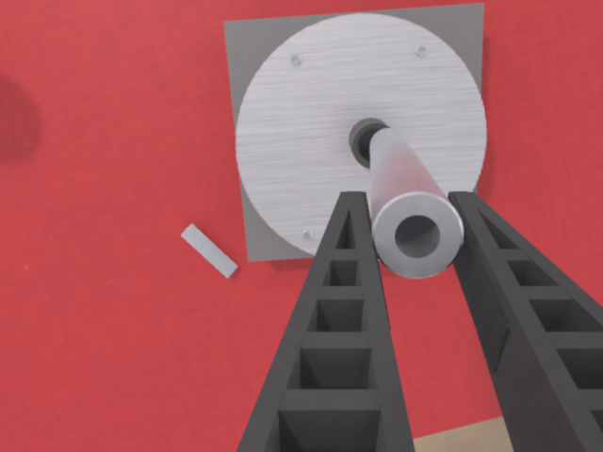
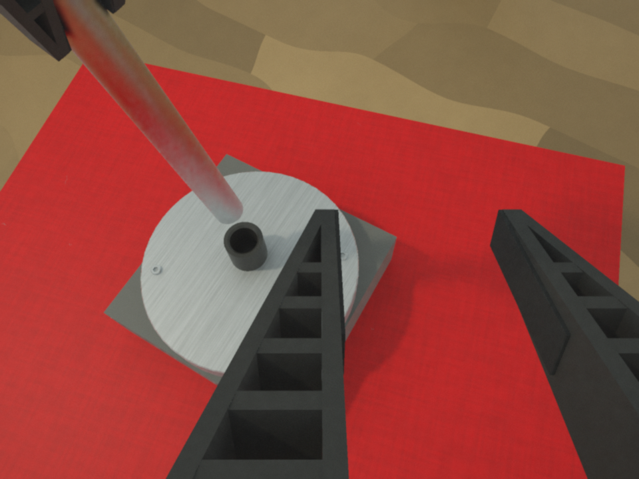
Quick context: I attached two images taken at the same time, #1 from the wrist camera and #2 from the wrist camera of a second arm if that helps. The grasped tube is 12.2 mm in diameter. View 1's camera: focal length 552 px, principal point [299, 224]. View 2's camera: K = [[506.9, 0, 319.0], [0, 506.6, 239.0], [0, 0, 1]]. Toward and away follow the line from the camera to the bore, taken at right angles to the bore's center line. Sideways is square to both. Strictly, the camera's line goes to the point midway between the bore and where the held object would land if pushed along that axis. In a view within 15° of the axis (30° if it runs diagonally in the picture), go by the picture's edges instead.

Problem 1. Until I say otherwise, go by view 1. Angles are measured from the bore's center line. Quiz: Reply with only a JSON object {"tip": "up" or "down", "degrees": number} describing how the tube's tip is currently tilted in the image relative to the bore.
{"tip": "down", "degrees": 4.3}
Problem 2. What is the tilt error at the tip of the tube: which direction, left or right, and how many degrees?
Right, 7.0°
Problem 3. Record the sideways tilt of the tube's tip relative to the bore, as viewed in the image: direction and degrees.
Right, 7.0°
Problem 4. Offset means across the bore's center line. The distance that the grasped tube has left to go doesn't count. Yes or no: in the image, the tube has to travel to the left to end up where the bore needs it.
Yes
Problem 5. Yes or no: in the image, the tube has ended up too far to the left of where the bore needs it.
No
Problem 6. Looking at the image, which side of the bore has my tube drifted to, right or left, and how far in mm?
Right, 1 mm
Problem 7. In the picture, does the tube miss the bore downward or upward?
It misses upward in the picture.
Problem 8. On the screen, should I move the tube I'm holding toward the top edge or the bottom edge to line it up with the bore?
bottom
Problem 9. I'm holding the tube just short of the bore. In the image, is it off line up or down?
up
